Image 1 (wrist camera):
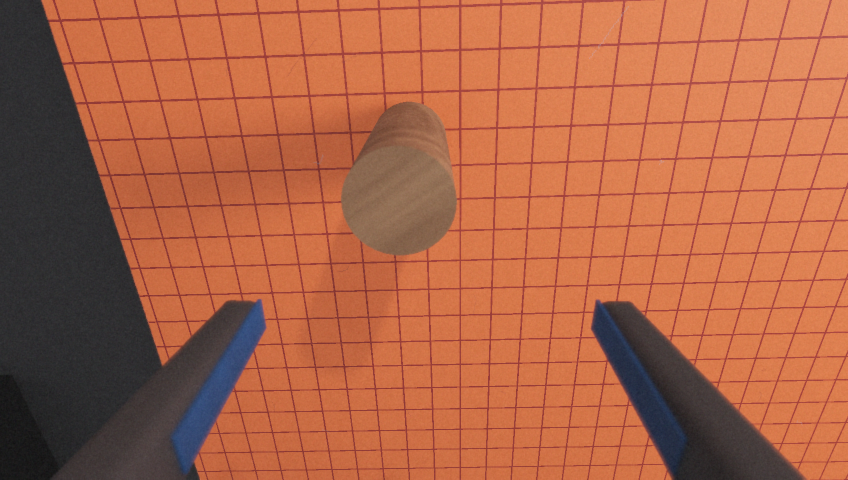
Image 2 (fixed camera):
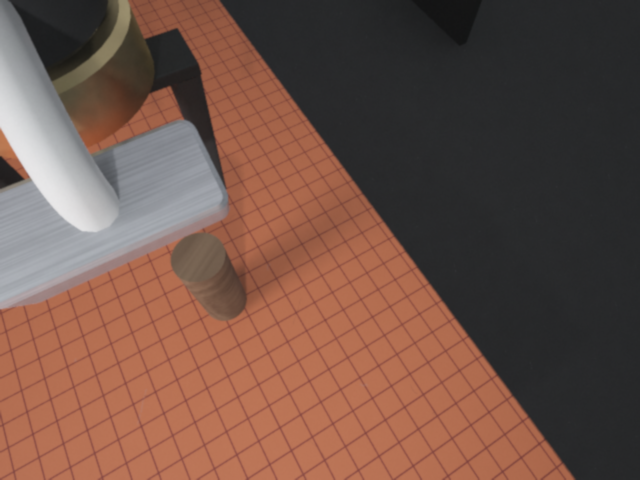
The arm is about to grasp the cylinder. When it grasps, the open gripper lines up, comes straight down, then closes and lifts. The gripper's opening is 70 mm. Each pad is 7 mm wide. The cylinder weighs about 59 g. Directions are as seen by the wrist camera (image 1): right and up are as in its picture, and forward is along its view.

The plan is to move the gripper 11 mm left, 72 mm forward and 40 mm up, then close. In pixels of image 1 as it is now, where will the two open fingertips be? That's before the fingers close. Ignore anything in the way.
(302, 174) and (492, 174)

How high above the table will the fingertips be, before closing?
67 mm

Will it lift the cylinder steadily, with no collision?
Yes
